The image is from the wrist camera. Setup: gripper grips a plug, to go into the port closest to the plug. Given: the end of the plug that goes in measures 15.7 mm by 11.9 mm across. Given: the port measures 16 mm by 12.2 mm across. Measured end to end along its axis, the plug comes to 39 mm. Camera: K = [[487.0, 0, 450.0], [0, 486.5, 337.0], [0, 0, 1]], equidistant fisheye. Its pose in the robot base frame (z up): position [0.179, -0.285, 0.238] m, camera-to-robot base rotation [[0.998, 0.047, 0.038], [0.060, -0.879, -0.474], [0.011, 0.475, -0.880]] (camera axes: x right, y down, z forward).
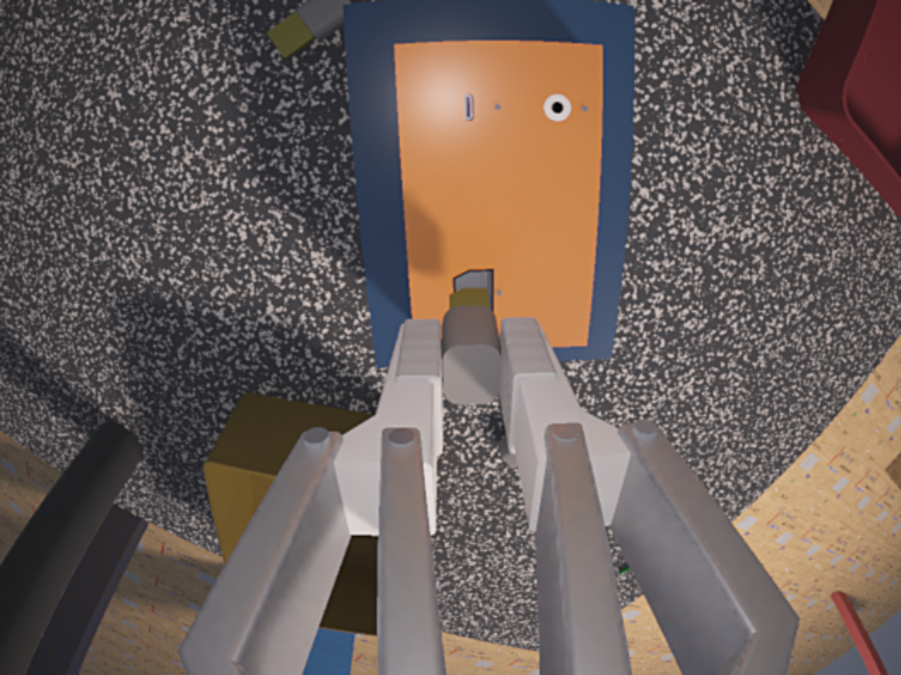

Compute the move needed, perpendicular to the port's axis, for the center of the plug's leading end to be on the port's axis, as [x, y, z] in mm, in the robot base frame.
[2.5, 0.6, 0.0]

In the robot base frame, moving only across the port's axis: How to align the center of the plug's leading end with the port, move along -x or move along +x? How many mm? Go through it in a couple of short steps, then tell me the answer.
Move right ≈ 2.5 mm, along [0.98, 0.18, 0.00]
Move farther from the camera ≈ -0.1 mm, along [0.18, -0.98, 0.00]
x: 2.5 × 0.98 + -0.1 × 0.18 = 2.4 mm
So: +x, 2.4 mm

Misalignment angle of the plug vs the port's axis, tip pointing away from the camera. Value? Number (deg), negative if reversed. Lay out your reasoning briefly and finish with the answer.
If it were straight, the plug would be seen about 25° from end-on
It's seen about 26° from end-on
Its rear end leans 26 - 25 = 1° farther from the camera, so its tip points closer to the camera
So: -1

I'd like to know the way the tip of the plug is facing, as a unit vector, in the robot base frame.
[0.01, 0.01, -1.00]

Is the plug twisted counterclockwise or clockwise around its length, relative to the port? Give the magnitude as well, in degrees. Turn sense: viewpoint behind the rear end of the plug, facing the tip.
clockwise, 1 degree

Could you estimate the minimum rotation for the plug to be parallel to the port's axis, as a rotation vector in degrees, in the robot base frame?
[-1, 1, 0]
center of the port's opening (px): (473, 293)
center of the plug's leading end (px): (467, 309)
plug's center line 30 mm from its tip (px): (470, 358)
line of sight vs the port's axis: 23 degrees
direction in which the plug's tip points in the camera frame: [0.00, -0.49, 0.87]
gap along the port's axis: 12.0 mm
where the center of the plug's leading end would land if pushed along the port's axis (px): (466, 294)
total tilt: 1 degree
